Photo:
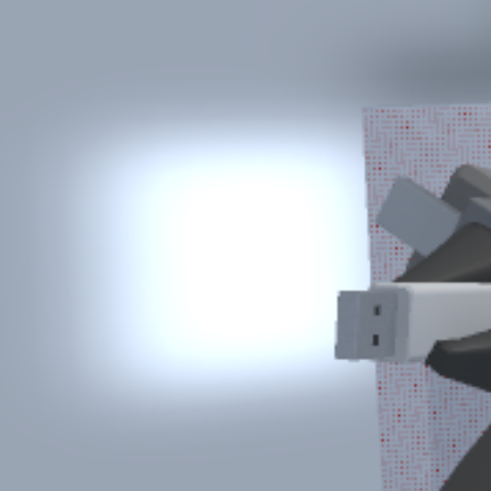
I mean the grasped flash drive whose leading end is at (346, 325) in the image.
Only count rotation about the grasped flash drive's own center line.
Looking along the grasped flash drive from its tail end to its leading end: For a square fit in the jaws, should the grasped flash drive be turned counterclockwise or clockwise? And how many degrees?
counterclockwise, 28°

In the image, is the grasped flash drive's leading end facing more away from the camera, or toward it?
toward

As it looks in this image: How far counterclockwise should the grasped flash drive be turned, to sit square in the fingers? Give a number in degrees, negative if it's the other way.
-28
